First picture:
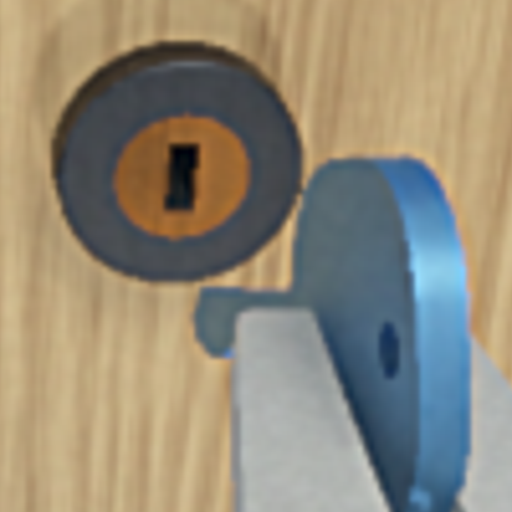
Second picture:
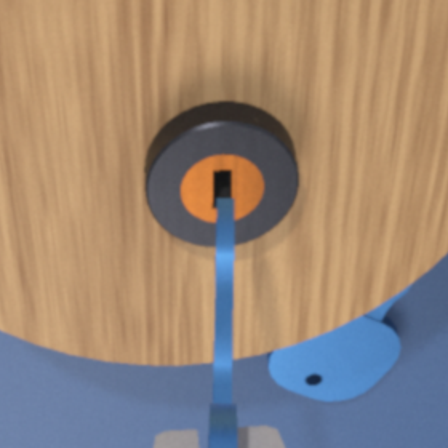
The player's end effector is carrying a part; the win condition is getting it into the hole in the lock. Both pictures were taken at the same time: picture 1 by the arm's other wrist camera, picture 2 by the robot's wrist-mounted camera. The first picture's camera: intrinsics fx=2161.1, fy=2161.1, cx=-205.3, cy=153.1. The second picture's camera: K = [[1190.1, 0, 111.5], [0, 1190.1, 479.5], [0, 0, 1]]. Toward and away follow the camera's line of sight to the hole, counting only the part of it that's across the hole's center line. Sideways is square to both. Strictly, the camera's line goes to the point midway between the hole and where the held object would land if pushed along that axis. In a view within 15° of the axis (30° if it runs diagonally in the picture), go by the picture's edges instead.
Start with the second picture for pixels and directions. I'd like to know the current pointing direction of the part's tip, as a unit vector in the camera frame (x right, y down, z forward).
[0.03, -0.98, 0.20]
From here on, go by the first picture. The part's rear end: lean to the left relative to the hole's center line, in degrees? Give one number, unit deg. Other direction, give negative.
-14.0
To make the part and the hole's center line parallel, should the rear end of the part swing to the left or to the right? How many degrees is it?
Left, 14.0°
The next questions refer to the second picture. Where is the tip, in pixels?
(225, 201)
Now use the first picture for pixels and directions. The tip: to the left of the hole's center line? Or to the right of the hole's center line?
Left
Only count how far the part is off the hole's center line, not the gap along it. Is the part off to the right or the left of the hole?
It's off to the left.
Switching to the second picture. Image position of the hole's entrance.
(222, 189)
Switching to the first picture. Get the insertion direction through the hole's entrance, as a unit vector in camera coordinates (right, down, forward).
[-0.02, -0.42, 0.91]
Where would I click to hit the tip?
(206, 324)
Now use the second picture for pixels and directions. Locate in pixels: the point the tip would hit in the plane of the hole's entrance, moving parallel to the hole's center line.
(219, 143)
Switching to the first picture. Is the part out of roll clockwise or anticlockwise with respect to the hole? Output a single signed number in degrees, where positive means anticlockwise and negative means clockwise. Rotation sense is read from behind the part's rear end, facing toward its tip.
0.0
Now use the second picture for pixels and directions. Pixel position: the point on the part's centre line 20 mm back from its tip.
(223, 335)
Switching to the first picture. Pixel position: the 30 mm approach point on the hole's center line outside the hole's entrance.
(245, 330)
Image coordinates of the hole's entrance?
(181, 177)
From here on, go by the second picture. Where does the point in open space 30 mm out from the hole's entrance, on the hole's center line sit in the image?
(235, 323)
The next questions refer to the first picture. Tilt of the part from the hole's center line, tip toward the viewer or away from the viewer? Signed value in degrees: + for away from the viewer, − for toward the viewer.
+24.0
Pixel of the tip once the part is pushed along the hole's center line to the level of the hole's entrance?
(180, 255)
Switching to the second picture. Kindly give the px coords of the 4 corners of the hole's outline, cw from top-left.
(212, 170), (232, 169), (231, 208), (212, 209)
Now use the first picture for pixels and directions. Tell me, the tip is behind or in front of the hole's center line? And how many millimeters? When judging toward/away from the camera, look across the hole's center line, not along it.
Behind, 8.0 mm
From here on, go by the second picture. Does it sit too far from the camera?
No.
